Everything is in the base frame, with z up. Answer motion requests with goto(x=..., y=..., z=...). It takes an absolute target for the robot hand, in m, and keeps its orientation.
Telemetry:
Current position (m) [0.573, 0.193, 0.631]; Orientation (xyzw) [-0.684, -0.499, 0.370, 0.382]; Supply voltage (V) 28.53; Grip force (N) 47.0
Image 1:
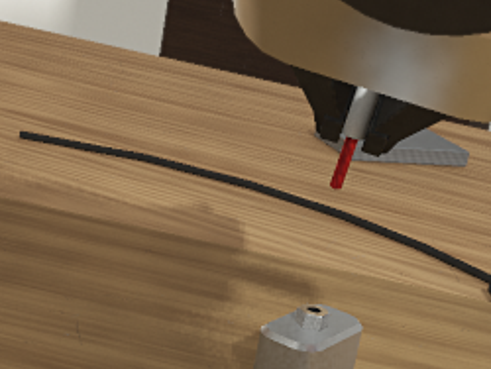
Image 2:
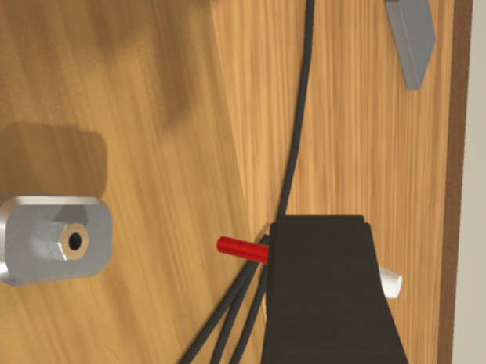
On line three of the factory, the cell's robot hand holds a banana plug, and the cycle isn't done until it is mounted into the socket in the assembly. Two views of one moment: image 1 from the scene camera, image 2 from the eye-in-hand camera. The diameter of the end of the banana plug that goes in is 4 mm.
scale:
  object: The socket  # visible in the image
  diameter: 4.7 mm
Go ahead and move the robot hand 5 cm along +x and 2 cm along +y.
goto(x=0.623, y=0.213, z=0.631)
